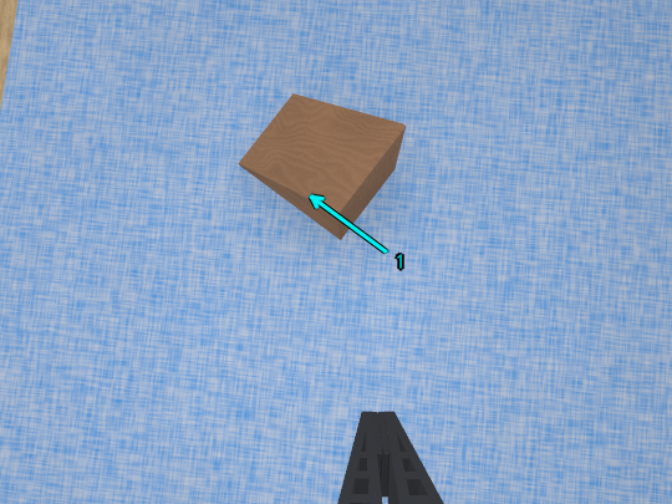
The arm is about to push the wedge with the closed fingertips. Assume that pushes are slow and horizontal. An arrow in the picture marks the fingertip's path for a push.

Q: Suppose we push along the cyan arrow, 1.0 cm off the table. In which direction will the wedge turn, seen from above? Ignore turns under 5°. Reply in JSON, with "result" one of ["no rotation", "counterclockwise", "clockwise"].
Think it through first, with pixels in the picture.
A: The push goes from (385, 251) to (311, 196).
In the picture, it goes mostly left.
The center of mass is at (330, 166).
The push's line passes below the center of mass.
Pushing left, below the center of mass, turns it clockwise.
Answer: {"result": "clockwise"}
